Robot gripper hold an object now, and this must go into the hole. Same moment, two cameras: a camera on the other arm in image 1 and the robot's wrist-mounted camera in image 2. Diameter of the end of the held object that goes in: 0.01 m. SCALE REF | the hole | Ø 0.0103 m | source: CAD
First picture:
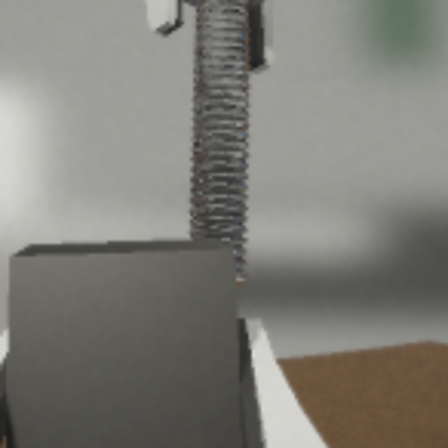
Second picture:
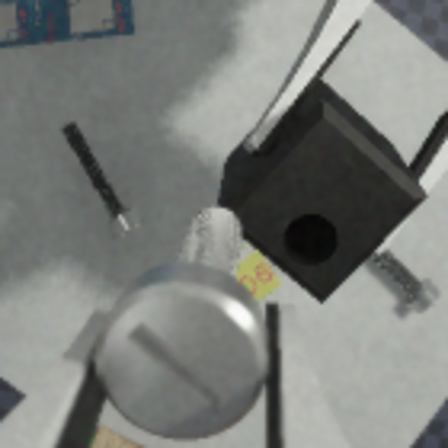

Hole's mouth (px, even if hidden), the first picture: (119, 276)
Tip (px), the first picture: (216, 284)
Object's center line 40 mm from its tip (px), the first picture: (221, 55)
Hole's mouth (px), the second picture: (310, 240)
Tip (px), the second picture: (215, 231)
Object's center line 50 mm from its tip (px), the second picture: (190, 326)
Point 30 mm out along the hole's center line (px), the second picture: (321, 308)
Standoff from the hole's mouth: 0.6 mm
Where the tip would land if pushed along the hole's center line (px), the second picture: (215, 230)
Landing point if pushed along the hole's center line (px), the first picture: (216, 288)

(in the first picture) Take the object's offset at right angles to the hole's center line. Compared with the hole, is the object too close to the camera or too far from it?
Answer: Too far

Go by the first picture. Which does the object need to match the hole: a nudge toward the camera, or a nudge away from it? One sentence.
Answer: It needs a nudge toward the camera.

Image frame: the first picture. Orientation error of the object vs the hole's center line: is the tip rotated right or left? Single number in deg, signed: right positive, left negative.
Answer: -4

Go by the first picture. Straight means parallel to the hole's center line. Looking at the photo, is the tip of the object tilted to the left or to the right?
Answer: To the left.

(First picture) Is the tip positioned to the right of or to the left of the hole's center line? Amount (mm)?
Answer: Right, 14.9 mm

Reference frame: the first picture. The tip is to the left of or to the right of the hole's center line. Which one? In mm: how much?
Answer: Right, 14.9 mm

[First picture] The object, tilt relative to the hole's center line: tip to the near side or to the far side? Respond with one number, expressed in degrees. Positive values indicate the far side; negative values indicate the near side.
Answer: 5
